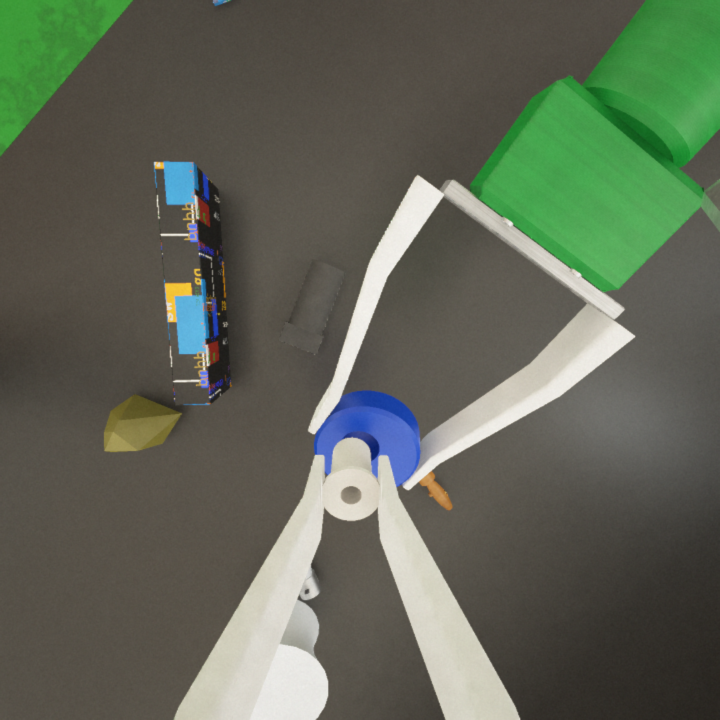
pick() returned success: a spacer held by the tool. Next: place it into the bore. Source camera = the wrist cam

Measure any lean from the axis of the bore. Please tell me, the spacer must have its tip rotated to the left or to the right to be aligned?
To the right.
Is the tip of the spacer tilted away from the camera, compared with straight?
Yes
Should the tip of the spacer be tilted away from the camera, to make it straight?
No
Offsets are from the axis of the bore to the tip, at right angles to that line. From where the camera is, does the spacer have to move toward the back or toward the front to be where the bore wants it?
back
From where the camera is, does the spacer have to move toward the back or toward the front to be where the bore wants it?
back
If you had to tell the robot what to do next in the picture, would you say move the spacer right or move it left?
I'd say move it right.
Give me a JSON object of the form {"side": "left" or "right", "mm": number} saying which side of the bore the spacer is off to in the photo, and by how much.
{"side": "left", "mm": 3.3}
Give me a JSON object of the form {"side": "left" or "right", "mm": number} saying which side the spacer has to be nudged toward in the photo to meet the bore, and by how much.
{"side": "right", "mm": 3.3}
